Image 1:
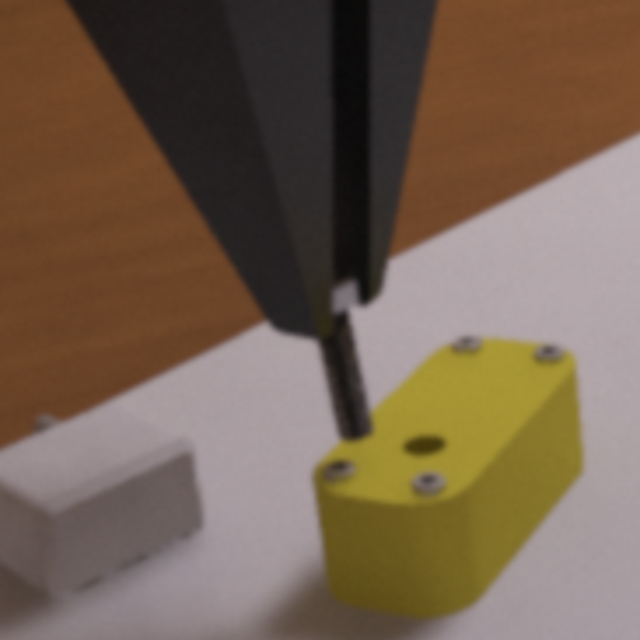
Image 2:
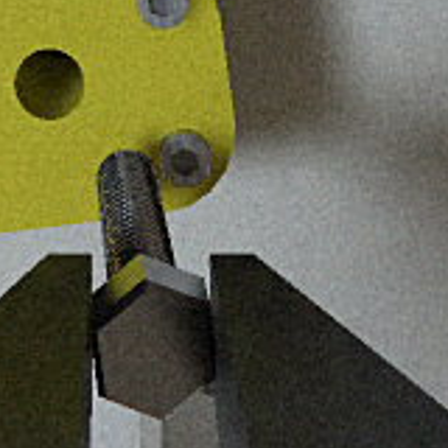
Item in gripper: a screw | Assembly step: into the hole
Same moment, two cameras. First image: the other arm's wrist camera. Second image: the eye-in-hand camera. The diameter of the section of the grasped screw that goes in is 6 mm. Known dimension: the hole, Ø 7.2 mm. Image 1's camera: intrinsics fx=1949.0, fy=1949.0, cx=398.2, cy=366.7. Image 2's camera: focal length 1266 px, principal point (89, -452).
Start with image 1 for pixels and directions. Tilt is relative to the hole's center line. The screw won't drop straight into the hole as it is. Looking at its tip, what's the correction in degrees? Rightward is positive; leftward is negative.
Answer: -4°
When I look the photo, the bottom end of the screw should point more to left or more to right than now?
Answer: left
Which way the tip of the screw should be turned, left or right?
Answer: It should be turned to the left.
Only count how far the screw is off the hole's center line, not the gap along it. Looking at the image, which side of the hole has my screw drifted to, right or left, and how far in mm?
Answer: Left, 10.4 mm
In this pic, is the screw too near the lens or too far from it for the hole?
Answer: Too near
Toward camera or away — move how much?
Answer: 1.7 mm away from the camera.
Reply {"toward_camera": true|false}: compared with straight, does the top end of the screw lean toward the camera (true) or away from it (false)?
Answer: {"toward_camera": true}
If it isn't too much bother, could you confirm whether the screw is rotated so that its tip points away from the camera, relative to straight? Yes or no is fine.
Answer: Yes
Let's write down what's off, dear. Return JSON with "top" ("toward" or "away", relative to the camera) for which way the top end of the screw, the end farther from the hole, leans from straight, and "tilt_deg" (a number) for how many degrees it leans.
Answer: {"top": "toward", "tilt_deg": 4}
